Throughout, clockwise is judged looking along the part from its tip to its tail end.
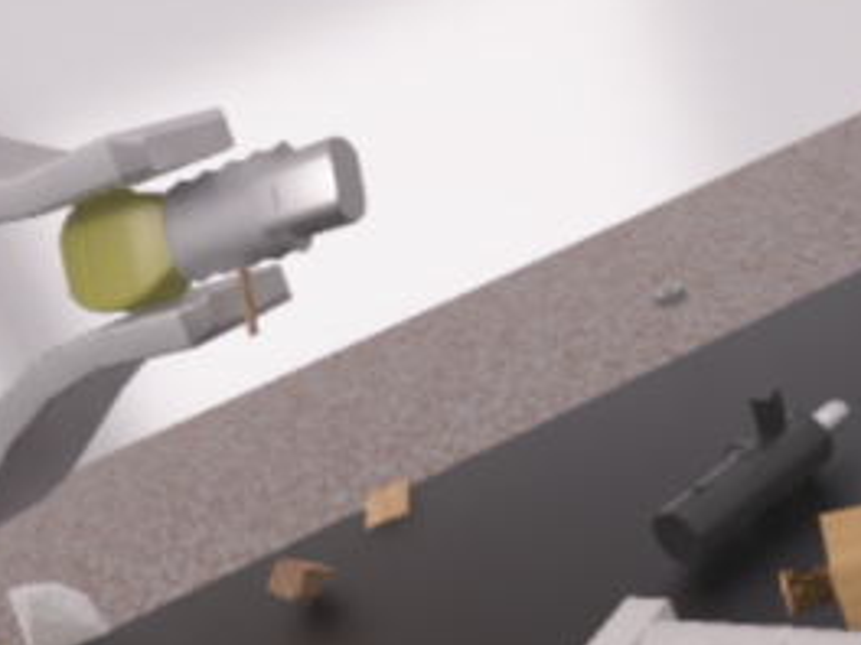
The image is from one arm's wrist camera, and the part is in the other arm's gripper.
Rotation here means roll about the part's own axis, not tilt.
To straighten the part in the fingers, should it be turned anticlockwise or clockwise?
Anticlockwise

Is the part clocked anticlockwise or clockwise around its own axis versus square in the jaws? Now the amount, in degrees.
15.5 degrees clockwise
